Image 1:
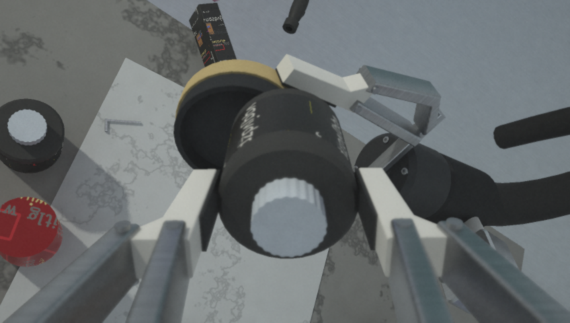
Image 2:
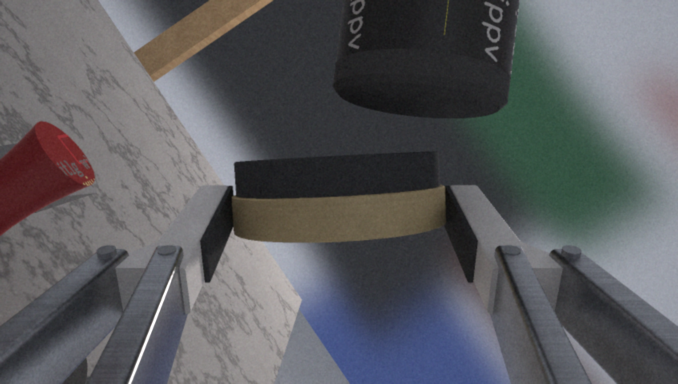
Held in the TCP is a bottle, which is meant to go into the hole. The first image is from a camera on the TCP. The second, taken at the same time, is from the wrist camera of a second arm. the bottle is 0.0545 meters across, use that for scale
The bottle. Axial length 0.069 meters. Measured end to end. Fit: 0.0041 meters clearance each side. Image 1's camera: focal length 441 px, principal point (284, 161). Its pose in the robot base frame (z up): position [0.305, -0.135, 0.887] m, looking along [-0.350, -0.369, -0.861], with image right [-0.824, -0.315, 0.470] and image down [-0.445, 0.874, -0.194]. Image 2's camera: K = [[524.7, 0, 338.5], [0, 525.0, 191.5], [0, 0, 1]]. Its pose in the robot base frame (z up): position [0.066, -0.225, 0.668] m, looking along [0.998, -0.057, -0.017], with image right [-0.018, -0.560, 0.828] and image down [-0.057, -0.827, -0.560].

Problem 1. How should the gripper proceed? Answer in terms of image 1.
Tilt the bottle's tail end 11° away from the camera, pivoting on its leading end. Shift the bottle 24.8 mm left and 16.9 mm away from the camera. Then slide it straight in.
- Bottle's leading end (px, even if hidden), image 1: (286, 139)
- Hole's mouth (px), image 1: (237, 141)
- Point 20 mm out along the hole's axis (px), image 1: (233, 165)
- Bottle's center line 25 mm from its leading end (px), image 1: (287, 164)
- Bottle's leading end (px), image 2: (417, 102)
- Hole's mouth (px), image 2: (336, 156)
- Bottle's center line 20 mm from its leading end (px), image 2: (424, 40)
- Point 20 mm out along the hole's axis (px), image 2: (333, 98)
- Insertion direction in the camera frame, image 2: [0.05, 1.00, 0.06]
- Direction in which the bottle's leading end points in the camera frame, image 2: [-0.12, 0.99, -0.02]
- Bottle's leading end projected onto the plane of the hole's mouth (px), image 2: (419, 152)
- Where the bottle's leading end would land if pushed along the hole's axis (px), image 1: (287, 120)
